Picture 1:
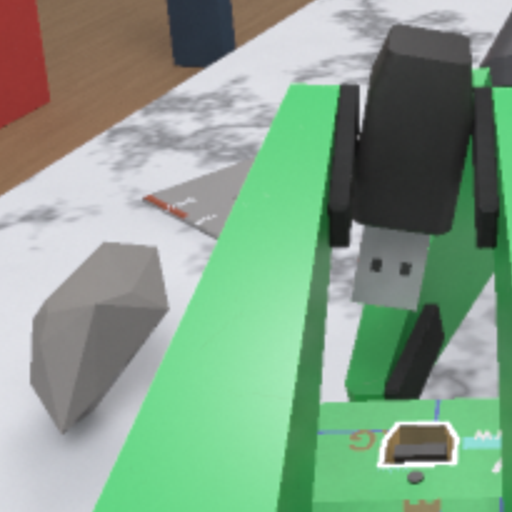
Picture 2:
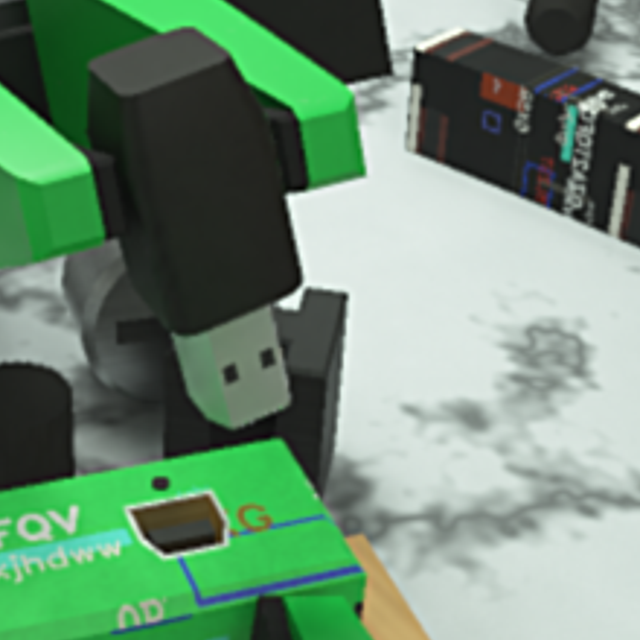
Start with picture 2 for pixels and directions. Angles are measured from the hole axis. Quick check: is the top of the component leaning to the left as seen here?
Yes.
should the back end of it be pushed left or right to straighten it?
right
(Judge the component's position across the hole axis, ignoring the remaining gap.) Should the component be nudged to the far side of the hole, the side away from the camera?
Yes
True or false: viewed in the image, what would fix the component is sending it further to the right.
False
